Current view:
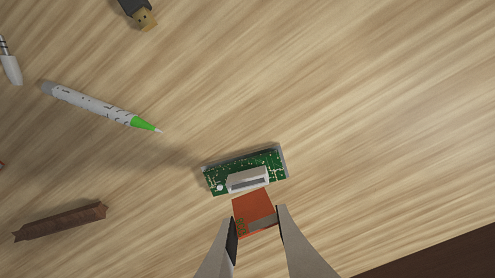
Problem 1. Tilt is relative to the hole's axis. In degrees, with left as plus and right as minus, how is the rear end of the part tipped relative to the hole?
-14°
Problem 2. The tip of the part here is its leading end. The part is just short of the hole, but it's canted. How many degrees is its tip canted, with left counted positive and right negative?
+14°
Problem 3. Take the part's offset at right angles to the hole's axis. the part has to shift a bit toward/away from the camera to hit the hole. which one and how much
toward, 3 mm
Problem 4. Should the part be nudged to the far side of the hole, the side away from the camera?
No
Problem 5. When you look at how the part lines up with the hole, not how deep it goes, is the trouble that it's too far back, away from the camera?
Yes
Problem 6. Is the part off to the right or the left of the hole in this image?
The right
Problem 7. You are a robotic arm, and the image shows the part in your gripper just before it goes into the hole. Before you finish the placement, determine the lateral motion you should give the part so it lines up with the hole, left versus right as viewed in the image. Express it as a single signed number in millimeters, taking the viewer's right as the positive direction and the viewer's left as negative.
-1 mm
